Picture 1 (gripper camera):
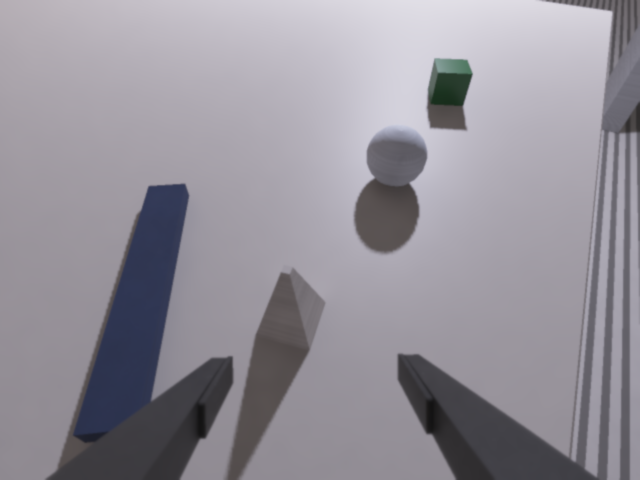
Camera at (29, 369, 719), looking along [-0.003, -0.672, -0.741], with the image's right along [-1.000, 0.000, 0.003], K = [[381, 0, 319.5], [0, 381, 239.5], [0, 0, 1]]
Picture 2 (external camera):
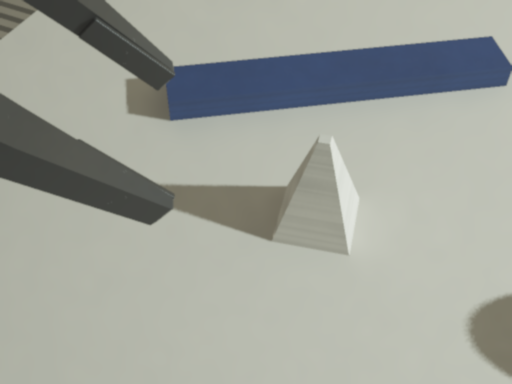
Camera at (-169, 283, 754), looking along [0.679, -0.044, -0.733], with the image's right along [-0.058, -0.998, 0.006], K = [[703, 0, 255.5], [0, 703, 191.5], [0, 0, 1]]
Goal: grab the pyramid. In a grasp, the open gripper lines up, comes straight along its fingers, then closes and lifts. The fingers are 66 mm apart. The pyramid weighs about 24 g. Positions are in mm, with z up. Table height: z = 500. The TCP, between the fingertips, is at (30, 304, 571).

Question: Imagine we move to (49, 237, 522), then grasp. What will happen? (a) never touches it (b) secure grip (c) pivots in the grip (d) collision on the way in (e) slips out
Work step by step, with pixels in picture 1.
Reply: Open fingertips: (233, 296) and (340, 294)
Their height above the table: 22 mm
Way in: clear.
The fingers overlap it by 20 mm from their tips.
Width at the pads: 26 mm
Once gripped, the pads press on it about 25° from head-on.
Weight: about 24 g
Center of mass: (290, 305)
The pads can hold that.
Answer: b
